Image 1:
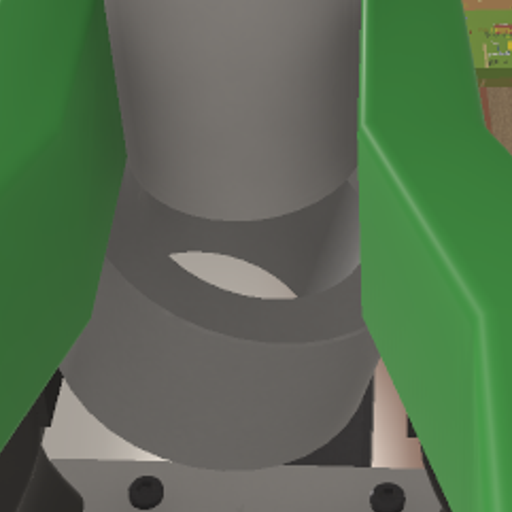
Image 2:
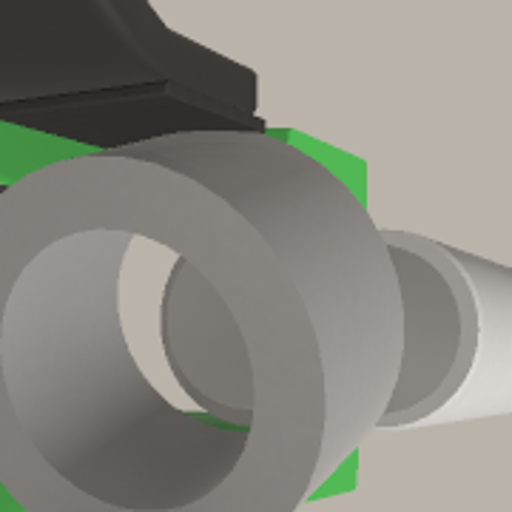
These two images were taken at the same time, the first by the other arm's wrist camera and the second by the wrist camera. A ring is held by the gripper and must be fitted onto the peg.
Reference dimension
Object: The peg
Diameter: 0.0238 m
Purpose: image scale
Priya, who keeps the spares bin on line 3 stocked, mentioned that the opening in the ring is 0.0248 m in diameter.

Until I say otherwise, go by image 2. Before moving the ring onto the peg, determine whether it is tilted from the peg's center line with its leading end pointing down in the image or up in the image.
up
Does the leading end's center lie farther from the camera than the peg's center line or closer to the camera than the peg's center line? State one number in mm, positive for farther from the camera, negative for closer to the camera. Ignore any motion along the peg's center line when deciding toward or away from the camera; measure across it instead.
-2.3
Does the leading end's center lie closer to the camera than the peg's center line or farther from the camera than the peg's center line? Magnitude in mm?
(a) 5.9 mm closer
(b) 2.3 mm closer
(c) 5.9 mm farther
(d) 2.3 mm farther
b
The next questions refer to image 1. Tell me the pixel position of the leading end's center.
(256, 209)
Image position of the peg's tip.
(248, 152)
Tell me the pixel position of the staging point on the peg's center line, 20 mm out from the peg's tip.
(260, 290)
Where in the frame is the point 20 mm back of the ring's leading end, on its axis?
(214, 332)
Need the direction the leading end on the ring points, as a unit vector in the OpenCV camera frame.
[0.30, -0.76, -0.57]
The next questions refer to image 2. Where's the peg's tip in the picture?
(247, 317)
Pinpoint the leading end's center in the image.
(224, 313)
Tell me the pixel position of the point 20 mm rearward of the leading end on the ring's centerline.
(121, 374)
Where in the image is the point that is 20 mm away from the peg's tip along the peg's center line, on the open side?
(154, 308)
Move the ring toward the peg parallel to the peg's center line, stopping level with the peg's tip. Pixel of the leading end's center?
(266, 317)
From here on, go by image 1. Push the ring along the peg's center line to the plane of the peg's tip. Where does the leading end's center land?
(250, 137)
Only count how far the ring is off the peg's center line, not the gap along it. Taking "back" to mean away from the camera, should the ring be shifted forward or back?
forward
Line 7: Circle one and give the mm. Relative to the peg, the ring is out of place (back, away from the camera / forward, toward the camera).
Back, away from the camera, 2.3 mm
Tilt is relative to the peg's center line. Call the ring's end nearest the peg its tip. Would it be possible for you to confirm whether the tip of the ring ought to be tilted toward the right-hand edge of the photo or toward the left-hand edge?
It ought to be tilted toward the left-hand edge.
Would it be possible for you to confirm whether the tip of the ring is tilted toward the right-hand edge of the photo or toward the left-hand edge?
It is tilted toward the right-hand edge.
